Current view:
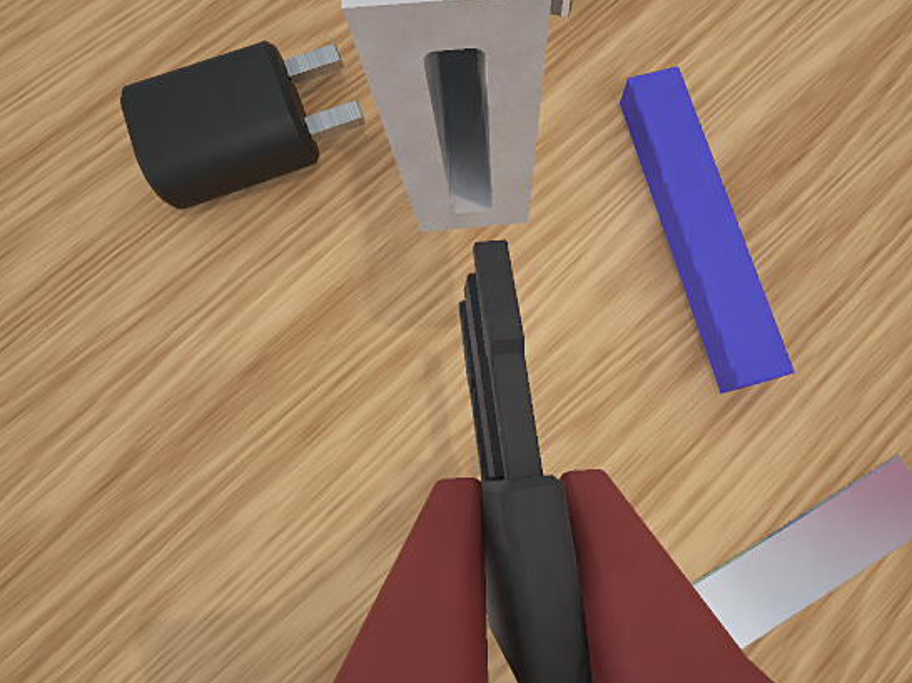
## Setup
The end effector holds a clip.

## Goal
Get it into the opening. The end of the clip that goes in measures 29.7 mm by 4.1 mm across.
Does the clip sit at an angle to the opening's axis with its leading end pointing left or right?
Left
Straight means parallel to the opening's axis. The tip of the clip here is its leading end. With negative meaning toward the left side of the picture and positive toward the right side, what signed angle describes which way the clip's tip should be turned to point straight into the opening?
+3°
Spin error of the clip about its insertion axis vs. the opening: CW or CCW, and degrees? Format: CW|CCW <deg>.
CW 9
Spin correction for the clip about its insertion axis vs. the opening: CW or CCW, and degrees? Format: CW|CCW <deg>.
CCW 9
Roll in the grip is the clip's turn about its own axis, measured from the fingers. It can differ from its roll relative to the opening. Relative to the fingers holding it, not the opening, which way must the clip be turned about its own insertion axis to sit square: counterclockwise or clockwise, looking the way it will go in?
Counterclockwise
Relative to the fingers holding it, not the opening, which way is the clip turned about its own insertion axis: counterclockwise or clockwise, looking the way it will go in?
Clockwise
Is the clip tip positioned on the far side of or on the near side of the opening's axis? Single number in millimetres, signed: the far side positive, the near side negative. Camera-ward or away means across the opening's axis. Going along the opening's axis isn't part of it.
+21.4
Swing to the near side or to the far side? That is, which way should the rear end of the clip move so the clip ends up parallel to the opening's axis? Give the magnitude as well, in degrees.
0°
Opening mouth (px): (465, 150)
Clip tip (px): (479, 278)
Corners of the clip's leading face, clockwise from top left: (474, 241), (507, 239), (482, 304), (457, 306)
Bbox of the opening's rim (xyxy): [421, 47, 492, 213]
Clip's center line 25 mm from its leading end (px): (503, 452)
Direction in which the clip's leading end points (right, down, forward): [-0.15, -0.97, 0.21]
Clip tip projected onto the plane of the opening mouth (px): (474, 229)
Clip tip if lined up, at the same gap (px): (471, 213)
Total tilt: 3°
